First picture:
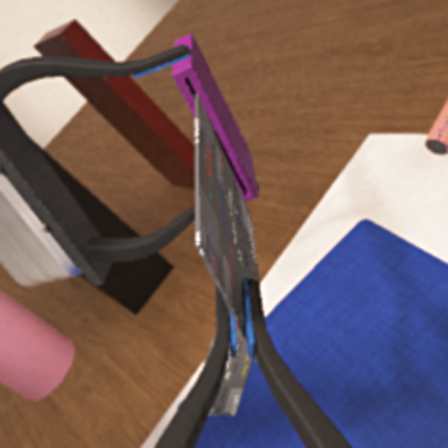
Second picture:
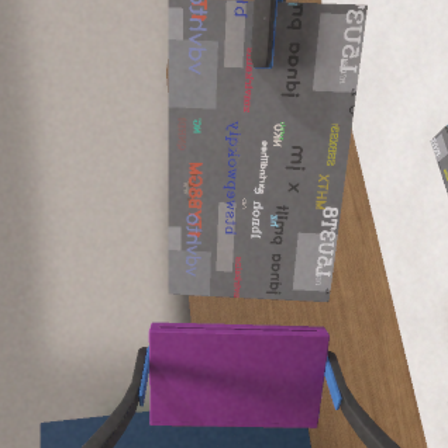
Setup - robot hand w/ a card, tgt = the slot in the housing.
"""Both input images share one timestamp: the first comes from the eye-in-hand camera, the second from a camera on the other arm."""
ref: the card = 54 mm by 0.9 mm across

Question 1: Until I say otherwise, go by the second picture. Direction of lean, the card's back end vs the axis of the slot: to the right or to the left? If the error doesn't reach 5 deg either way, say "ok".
ok
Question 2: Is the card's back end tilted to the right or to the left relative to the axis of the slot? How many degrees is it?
0 deg
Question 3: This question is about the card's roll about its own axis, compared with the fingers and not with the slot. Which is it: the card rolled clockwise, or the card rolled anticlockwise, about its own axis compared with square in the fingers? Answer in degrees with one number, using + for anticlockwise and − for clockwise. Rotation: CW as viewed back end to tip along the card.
23
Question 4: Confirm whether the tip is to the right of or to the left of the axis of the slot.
Right
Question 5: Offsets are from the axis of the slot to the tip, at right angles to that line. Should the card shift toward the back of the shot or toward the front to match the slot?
Toward the front
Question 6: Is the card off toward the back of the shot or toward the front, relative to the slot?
Toward the back
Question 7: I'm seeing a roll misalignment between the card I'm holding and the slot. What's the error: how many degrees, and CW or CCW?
4° CW
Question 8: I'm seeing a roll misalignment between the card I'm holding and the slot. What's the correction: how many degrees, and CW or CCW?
4° CCW
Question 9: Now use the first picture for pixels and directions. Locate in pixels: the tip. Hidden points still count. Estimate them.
(224, 158)
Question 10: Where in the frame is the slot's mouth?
(218, 140)
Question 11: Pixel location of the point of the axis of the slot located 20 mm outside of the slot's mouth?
(220, 166)
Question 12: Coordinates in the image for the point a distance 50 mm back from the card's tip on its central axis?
(231, 239)
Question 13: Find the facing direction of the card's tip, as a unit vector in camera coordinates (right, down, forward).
[-0.04, -0.55, 0.83]
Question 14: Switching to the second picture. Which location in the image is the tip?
(248, 298)
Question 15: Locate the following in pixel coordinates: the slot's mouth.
(239, 328)
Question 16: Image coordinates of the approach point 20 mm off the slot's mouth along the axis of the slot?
(242, 272)
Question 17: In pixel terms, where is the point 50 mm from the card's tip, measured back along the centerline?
(258, 141)
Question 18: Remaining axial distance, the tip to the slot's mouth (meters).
0.0109 m
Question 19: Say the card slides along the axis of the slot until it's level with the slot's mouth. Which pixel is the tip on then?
(246, 327)
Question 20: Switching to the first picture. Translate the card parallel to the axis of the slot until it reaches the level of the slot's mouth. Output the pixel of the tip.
(223, 144)
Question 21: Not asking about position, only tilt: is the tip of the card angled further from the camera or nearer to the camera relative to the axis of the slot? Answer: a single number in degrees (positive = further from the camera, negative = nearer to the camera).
0
